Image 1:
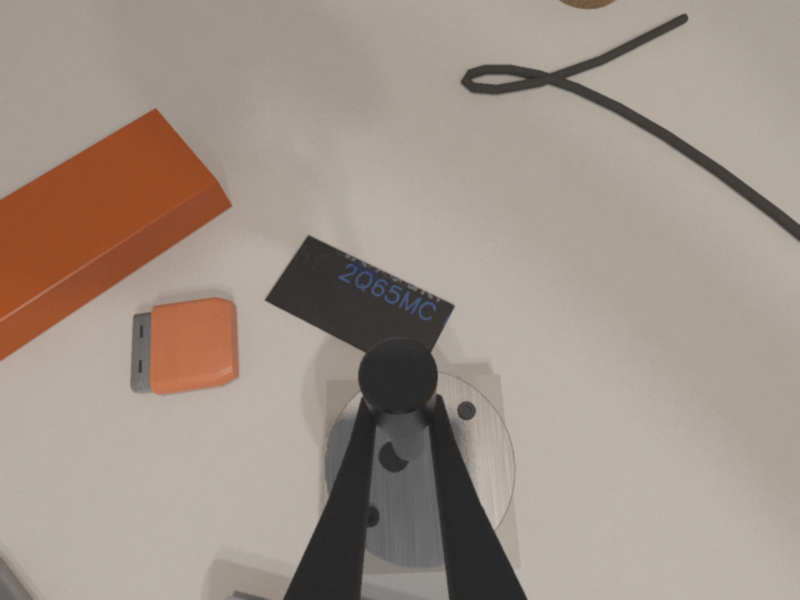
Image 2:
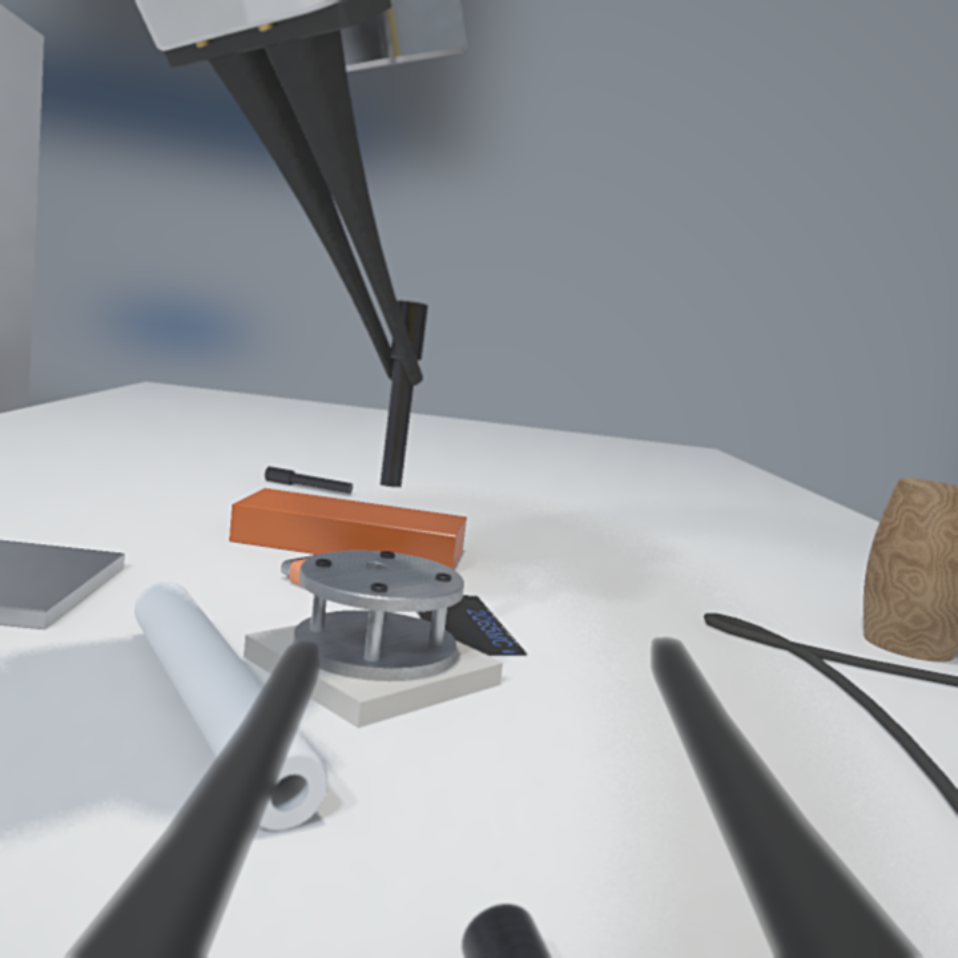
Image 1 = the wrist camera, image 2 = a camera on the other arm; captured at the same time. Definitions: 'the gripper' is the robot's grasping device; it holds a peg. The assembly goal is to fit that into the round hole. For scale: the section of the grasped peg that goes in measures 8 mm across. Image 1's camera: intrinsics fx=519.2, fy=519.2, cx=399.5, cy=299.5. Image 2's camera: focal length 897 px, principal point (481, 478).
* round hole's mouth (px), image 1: (394, 455)
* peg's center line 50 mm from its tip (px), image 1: (401, 398)
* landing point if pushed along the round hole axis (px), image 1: (407, 455)
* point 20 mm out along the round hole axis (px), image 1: (392, 448)
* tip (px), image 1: (408, 444)
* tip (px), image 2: (390, 485)
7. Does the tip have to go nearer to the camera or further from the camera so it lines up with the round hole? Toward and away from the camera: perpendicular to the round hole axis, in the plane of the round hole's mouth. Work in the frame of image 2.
further
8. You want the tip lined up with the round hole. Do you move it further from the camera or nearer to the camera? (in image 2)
further
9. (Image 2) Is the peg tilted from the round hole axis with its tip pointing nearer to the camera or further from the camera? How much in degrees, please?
nearer, 3.0°
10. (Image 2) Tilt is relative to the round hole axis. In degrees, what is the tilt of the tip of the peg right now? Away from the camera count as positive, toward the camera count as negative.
-3.0°
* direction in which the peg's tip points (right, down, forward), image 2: [-0.13, 0.99, 0.11]
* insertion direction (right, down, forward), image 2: [-0.12, 0.98, 0.17]
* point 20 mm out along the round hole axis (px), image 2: (380, 512)
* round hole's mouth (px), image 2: (374, 565)
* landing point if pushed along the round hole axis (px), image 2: (381, 569)
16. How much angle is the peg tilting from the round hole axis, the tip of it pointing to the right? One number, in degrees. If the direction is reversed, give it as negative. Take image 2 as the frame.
-0.6
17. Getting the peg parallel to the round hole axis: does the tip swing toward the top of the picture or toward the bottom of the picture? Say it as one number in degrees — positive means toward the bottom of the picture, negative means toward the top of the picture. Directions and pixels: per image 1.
-2.3
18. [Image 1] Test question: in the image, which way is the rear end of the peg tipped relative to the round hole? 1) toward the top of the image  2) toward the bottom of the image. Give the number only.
1
